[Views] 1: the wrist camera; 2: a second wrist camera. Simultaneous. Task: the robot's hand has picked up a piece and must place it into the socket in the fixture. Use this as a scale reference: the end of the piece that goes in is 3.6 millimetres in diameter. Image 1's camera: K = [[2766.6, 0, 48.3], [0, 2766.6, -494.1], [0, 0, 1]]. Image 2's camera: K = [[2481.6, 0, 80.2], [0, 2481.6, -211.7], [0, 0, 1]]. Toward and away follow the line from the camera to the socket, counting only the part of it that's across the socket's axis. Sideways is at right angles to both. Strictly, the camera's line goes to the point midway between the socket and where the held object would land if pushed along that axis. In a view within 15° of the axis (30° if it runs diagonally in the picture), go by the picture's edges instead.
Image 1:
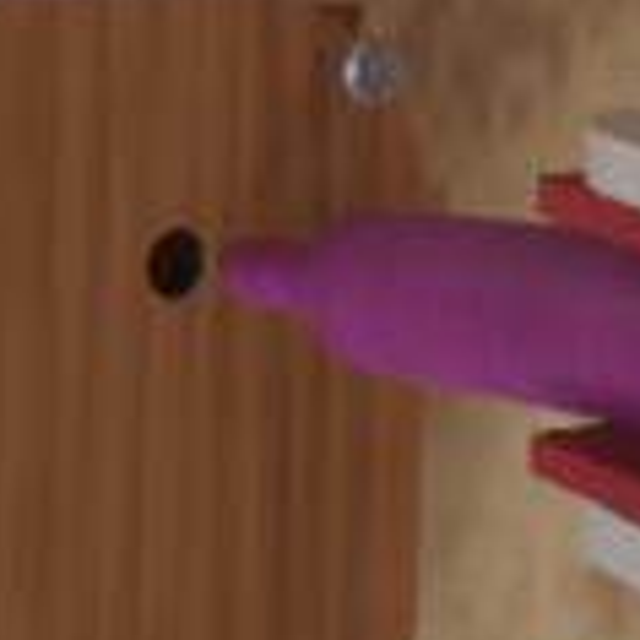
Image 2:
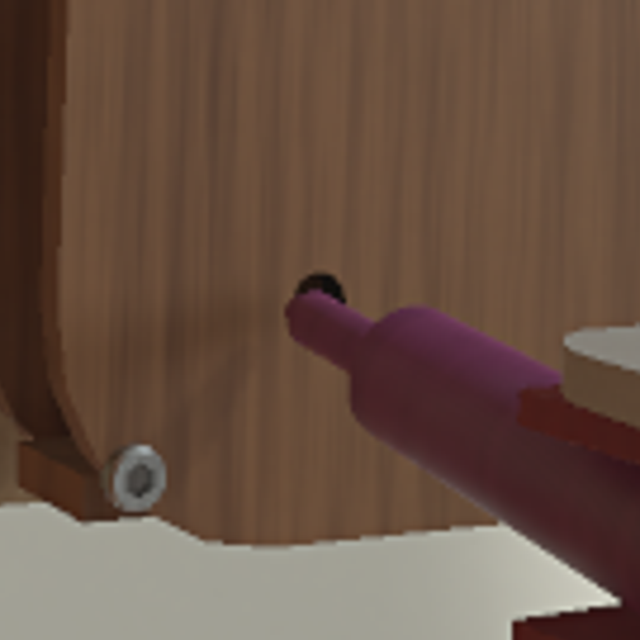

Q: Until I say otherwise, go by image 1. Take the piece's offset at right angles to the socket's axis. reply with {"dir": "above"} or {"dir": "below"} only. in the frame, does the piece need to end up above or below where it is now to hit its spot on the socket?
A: {"dir": "below"}
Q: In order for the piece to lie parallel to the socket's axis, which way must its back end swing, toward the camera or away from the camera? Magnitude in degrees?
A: Away, 3 degrees
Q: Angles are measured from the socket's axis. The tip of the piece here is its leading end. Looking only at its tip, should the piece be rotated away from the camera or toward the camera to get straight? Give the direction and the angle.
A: Toward the camera, 3°
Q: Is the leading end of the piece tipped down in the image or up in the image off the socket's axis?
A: Down
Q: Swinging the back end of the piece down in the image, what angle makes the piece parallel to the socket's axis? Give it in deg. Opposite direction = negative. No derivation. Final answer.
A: 7
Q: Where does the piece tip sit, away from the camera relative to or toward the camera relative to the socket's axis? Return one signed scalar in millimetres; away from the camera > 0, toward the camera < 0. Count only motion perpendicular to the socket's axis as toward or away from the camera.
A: 2
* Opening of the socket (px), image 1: (175, 263)
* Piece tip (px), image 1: (227, 264)
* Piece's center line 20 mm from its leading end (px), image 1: (456, 300)
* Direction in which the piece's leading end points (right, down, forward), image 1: [-0.54, 0.14, 0.83]
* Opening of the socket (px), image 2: (318, 303)
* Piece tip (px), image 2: (296, 309)
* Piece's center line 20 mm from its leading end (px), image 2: (475, 413)
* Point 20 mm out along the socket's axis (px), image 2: (496, 362)
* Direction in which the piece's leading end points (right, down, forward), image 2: [-0.44, -0.11, 0.89]
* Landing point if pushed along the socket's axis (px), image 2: (284, 305)
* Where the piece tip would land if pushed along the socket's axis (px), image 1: (212, 258)
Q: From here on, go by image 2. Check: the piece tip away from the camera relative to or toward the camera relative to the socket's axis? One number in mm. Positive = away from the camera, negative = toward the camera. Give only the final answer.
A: -2
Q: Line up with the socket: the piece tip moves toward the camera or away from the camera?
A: Away
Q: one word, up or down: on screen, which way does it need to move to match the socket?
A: up
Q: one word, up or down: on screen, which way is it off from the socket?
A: down
